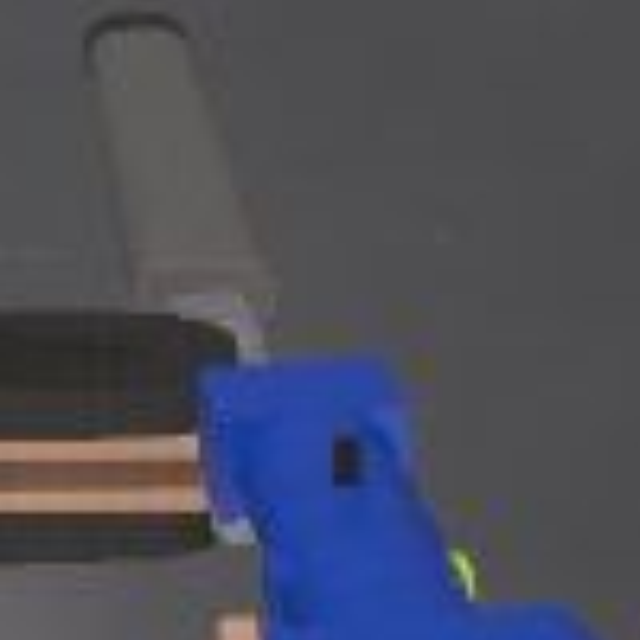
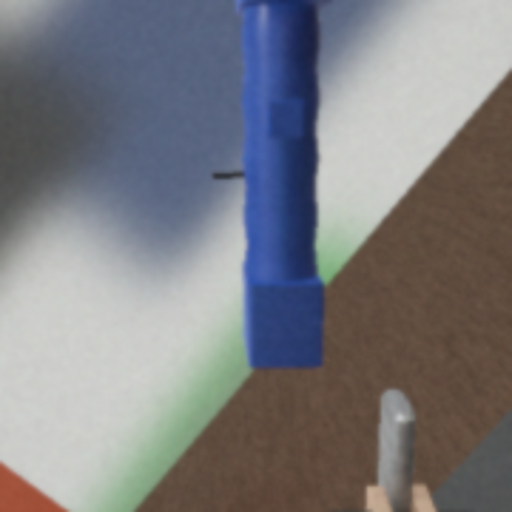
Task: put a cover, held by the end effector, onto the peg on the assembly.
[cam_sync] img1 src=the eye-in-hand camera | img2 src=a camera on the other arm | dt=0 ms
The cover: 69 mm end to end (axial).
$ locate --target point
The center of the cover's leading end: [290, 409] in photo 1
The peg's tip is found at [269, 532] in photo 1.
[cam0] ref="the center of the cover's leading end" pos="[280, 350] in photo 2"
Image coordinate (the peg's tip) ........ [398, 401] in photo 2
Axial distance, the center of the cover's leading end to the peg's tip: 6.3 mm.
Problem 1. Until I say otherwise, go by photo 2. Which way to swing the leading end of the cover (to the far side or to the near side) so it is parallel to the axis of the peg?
Far side
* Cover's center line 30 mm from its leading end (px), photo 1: [380, 611]
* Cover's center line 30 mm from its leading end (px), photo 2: [280, 87]
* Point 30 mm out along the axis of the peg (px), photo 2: [409, 145]
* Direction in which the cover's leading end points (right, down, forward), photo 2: [0.02, 0.97, 0.22]
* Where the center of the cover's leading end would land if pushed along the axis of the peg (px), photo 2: [280, 400]
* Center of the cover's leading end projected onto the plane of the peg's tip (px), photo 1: [278, 376]
